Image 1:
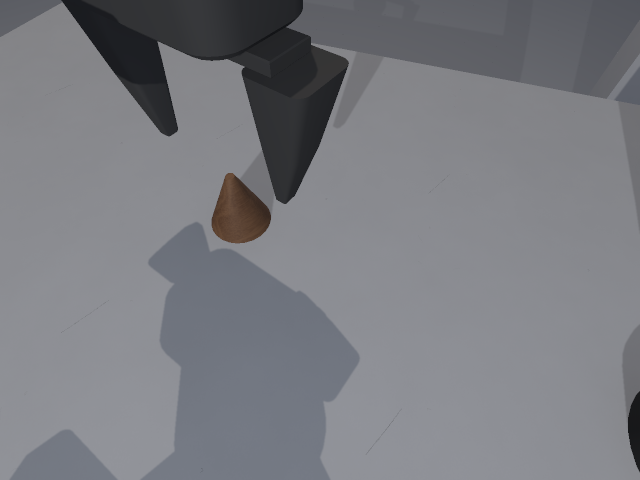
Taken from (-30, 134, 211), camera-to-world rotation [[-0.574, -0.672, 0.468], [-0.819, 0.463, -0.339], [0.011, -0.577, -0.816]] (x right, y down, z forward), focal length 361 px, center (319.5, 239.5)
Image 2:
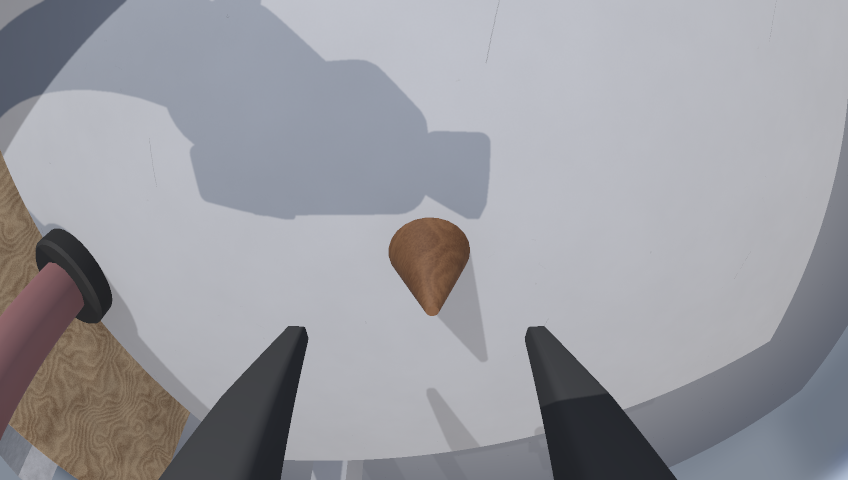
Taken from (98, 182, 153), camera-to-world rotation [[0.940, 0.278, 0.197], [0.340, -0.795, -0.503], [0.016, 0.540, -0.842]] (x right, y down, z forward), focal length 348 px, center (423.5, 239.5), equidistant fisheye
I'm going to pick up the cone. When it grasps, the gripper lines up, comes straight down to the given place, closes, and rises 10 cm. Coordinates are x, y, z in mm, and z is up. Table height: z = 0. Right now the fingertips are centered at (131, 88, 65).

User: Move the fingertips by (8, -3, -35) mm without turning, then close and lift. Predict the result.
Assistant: It's held firmly, and lifts cleanly.
